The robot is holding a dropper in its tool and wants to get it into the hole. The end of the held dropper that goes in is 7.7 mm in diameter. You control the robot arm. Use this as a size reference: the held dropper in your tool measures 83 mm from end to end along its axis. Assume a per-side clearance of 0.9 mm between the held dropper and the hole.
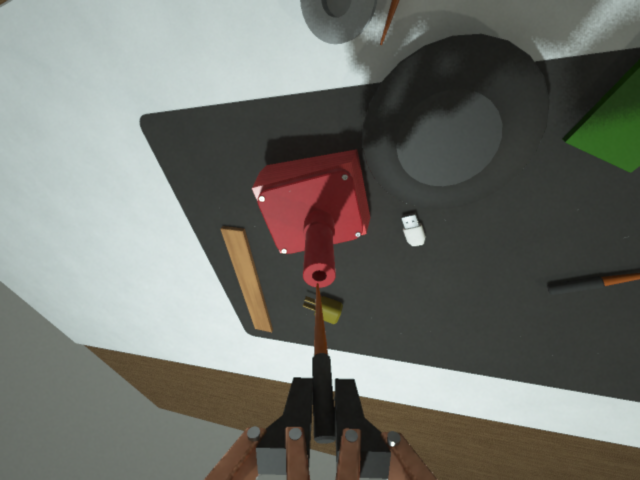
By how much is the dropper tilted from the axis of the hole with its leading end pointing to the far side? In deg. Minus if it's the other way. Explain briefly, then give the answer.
If it were straight, the dropper would be seen about 43° from end-on
It's seen about 52° from end-on
Its rear end leans 52 - 43 = 9° to the far side, so its leading end points to the near side
Final answer: -9
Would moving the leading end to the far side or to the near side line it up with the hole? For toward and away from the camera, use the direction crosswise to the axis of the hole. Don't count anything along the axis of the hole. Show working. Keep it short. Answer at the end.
Leading end at (317, 283), hole at (319, 275)
Gap along the axis ≈ 4.4 mm
Pushed straight in, it lands at (317, 279)
Its miss has a component of 3.3 px to the far side
Scale that way ≈ 1.17 px/mm
Offset = 3.3 / 1.17 = 2.8 mm
Final answer: near side
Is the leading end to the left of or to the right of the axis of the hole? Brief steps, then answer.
Leading end at (317, 283), hole at (319, 275)
Gap along the axis ≈ 4.4 mm
Pushed straight in, it lands at (317, 279)
Its miss has a component of 1.8 px left
Scale that way ≈ 1.56 px/mm
Offset = 1.8 / 1.56 = 1.2 mm
Final answer: left
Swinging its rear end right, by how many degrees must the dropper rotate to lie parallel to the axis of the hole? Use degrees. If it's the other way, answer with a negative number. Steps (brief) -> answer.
Leading end at (317, 283)
50 mm back along its center line: (321, 363)
If it were straight, that would be at (317, 354)
The difference has a component of 4.1 px right
At about 2.02 px/mm, that's 4.1 / 2.02 = 2.0 mm
Its rear end leans asin(2.0 / 50) = 2° that way, so its leading end points left
Final answer: -2
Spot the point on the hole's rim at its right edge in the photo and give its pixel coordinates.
(326, 275)
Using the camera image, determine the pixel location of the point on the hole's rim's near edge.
(319, 270)
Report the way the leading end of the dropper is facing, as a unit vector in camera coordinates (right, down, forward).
[-0.04, -0.70, 0.71]
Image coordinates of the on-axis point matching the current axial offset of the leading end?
(319, 280)
